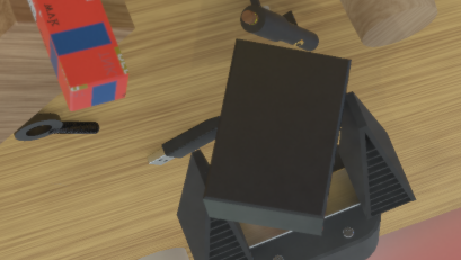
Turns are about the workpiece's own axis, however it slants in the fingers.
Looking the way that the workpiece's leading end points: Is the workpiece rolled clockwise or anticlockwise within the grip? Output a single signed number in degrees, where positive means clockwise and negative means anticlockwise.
-32
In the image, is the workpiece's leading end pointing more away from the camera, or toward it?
Toward
